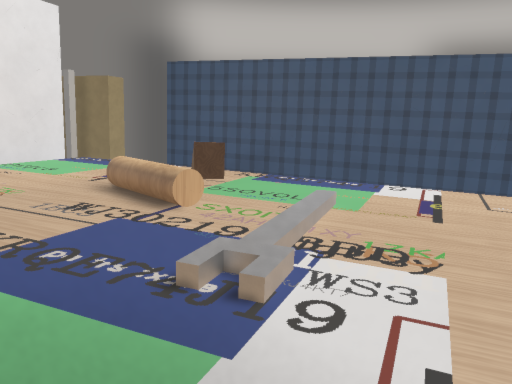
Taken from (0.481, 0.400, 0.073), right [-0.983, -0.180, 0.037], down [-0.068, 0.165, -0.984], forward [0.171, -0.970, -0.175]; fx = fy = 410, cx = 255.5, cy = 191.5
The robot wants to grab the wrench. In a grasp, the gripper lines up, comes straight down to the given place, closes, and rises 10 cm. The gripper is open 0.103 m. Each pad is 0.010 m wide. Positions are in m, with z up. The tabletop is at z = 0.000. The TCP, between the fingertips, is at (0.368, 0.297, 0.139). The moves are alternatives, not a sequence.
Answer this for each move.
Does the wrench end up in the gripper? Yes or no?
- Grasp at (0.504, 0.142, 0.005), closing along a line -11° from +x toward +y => Yes
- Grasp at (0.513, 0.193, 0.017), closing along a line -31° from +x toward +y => No
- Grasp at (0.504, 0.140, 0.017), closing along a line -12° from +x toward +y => No
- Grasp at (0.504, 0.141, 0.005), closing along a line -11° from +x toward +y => Yes
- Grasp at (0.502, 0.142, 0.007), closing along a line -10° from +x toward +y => Yes
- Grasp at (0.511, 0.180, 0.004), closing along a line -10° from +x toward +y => Yes
